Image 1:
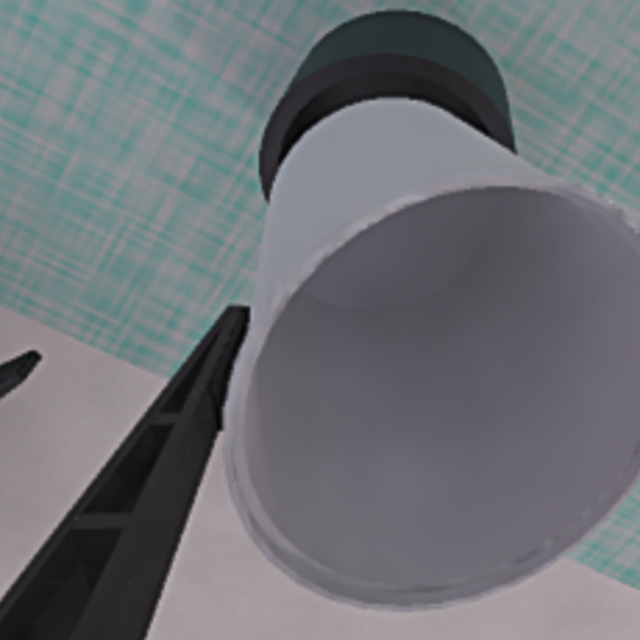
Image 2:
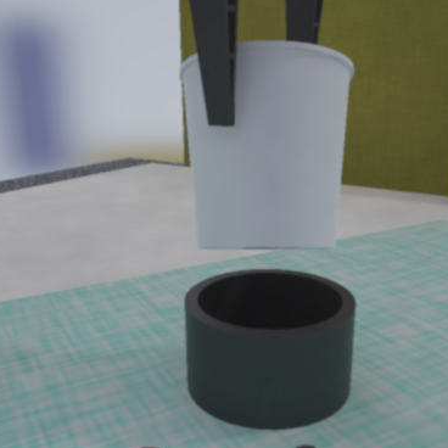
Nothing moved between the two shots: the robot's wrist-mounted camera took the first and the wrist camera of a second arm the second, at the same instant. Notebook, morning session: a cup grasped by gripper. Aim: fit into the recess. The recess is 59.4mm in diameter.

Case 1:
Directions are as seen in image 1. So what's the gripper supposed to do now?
Swing the cup's rear end 14.6 deg left and 11.7 deg to the far side, pivoting on its leading end. Shift the cup 2.7 mm to the far side. Then push it straight in.
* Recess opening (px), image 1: (389, 174)
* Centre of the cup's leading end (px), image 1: (386, 208)
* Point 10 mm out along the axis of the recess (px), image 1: (385, 194)
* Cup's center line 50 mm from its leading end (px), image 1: (440, 323)
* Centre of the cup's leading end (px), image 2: (265, 248)
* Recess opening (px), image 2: (269, 297)
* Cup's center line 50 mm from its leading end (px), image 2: (265, 125)
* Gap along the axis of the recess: 20.5 mm
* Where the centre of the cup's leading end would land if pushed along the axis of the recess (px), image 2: (265, 295)
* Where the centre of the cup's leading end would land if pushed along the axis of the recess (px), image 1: (394, 166)
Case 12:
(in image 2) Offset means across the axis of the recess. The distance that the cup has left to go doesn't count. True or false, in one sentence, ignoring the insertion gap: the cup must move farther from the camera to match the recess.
False, it must not move farther from the camera.
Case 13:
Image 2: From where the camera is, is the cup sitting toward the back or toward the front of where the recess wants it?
back
